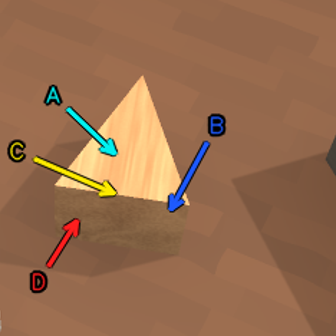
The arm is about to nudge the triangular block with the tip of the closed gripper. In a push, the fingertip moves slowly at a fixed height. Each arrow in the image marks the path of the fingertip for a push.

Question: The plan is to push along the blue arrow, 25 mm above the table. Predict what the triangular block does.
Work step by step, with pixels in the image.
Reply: The push goes from (206, 143) to (171, 208).
In the image, it goes mostly down.
The center of mass is at (126, 180). Projected to the push's height, it's at (127, 170).
The push's line passes right of the center of mass.
Pushing down, right of the center of mass, turns it clockwise.
Answer: It slides, and turns clockwise by about 20° (seen from above).
